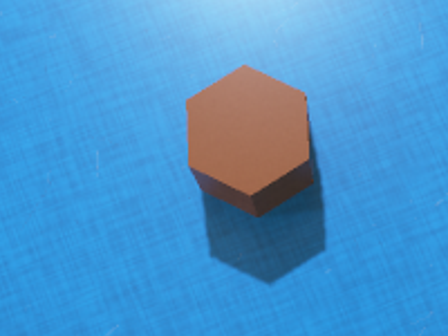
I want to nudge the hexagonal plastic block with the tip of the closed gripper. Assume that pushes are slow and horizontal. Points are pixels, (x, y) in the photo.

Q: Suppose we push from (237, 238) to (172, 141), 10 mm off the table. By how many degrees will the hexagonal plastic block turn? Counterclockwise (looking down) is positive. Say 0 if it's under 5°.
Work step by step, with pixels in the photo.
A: In the photo, it goes mostly up.
The center of mass is at (251, 143).
The push's line passes left of the center of mass.
Pushing up, left of the center of mass, turns it clockwise.
Answer: -25
